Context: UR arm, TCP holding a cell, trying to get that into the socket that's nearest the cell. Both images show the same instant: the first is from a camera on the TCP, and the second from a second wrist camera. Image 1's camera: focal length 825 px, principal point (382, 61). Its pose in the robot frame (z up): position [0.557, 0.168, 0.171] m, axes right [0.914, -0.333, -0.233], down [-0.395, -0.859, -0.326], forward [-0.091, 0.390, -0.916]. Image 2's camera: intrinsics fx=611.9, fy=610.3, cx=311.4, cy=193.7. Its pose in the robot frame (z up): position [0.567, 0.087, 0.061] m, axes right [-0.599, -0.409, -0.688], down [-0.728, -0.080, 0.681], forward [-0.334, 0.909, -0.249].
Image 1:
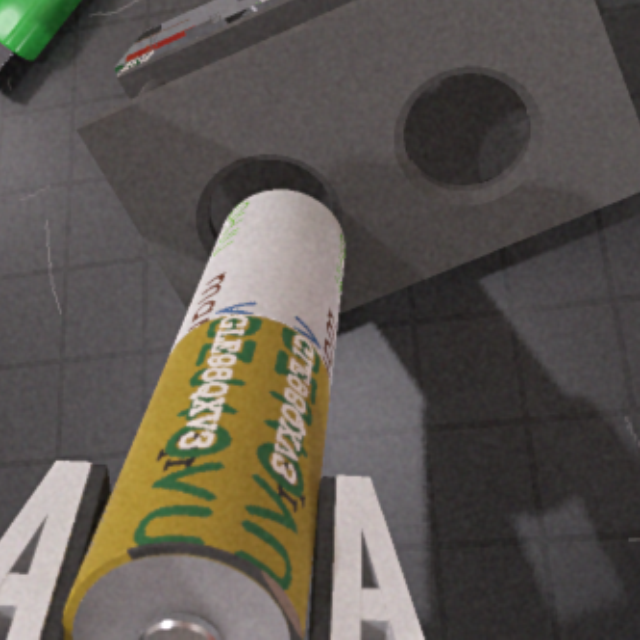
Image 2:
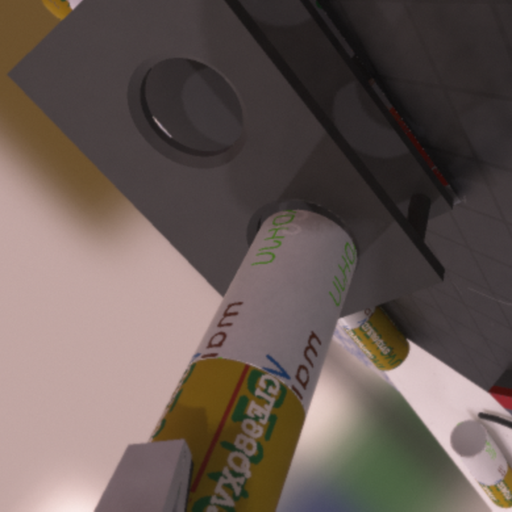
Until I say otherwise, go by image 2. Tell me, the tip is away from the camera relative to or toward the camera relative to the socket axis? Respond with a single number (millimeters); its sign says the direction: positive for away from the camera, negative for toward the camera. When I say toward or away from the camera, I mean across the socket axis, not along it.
-3
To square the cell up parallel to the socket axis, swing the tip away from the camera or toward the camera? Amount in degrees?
away, 4 deg
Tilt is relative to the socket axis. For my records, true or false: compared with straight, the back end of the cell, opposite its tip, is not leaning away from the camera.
False
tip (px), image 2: (307, 248)
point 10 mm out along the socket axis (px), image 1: (264, 252)
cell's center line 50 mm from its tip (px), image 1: (225, 469)
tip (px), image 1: (283, 246)
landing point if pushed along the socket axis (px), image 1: (284, 235)
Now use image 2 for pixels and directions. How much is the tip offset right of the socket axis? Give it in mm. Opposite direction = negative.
+1
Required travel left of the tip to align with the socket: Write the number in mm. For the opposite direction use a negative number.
+1
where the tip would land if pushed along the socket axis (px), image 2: (311, 237)
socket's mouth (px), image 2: (302, 246)
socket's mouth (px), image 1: (270, 221)
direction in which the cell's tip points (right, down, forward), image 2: [0.28, -0.61, 0.74]
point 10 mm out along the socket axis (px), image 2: (288, 278)
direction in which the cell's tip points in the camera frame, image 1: [0.01, -0.27, 0.96]
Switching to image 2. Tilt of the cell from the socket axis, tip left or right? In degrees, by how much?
right, 1 deg
